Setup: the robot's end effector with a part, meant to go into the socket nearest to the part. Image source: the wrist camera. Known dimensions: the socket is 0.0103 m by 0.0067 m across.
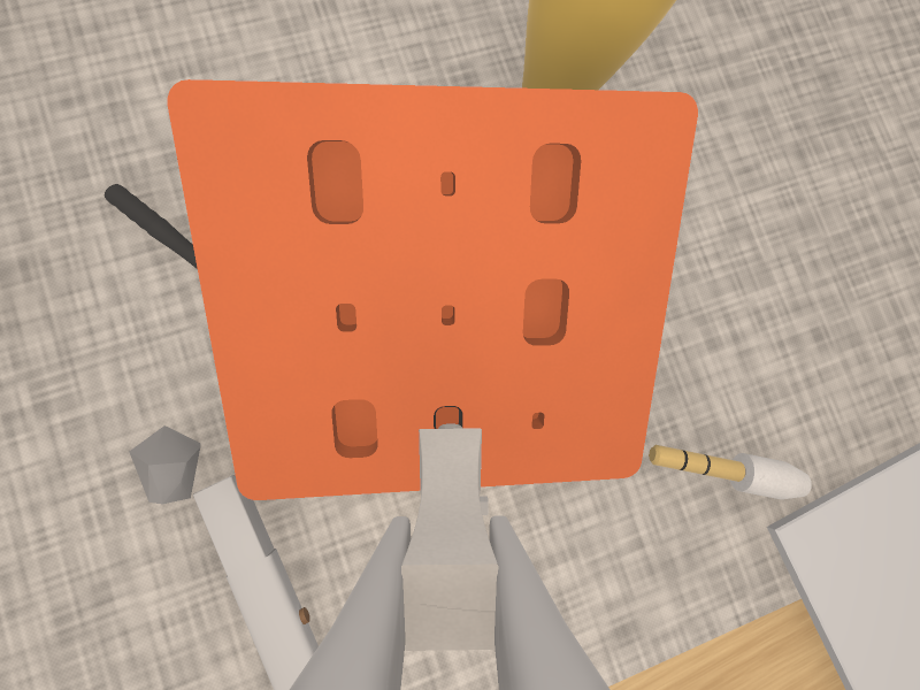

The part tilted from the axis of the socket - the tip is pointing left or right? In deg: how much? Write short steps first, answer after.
Tip at (450, 441)
30 mm back along its center line: (450, 521)
If it were straight, that would be at (463, 524)
The difference has a component of 13.1 px left
At about 5.26 px/mm, that's 13.1 / 5.26 = 2.5 mm
Its back end leans asin(2.5 / 30) = 5° that way, so its tip points right
Final answer: Right, 5°

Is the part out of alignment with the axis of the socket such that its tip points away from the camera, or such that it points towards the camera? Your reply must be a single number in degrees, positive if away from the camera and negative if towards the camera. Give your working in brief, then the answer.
If it were straight, the part would be seen about 32° from end-on
It's seen about 30° from end-on
Its back end leans 32 - 30 = 2° towards the camera, so its tip points away from the camera
Final answer: +2

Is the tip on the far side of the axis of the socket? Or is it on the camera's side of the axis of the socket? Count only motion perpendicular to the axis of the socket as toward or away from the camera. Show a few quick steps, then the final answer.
Tip at (450, 441), socket at (448, 425)
Gap along the axis ≈ 10.8 mm
Pushed straight in, it lands at (447, 419)
Its miss has a component of 5.3 px towards the camera
Scale that way ≈ 3.25 px/mm
Offset = 5.3 / 3.25 = 1.6 mm
Final answer: Camera's side
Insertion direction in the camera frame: [-0.11, -0.35, 0.93]
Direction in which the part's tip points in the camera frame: [-0.02, -0.32, 0.95]
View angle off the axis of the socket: 30°
